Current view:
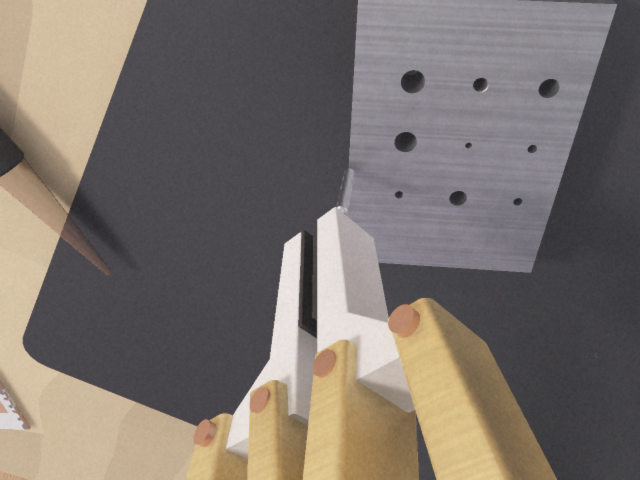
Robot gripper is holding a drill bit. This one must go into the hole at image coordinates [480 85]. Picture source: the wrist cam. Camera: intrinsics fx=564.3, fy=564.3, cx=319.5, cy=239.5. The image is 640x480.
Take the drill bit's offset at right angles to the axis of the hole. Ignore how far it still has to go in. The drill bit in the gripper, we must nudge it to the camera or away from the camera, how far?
To the camera, 19.4 mm.

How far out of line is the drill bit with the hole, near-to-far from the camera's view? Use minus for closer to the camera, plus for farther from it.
+19.4 mm

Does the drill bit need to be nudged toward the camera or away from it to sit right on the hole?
Toward it

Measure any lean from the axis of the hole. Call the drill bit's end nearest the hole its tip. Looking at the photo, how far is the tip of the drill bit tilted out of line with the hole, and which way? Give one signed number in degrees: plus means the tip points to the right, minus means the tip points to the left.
2°

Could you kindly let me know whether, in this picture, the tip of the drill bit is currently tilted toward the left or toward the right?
The tip is tilted toward the right.

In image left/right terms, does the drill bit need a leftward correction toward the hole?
No

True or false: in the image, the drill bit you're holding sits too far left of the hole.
True

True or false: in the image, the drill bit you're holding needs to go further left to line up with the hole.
False

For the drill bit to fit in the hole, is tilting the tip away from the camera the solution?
No

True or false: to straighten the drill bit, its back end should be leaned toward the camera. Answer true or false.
false
